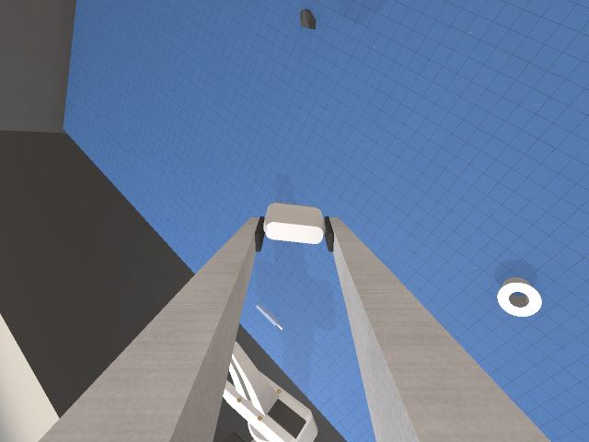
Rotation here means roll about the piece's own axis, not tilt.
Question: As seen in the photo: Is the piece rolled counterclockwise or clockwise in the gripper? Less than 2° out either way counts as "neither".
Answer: clockwise
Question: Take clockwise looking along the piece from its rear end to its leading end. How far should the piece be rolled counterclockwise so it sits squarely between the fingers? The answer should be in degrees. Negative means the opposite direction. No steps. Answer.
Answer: +7
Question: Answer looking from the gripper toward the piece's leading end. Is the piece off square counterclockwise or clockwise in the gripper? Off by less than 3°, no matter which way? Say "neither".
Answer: clockwise
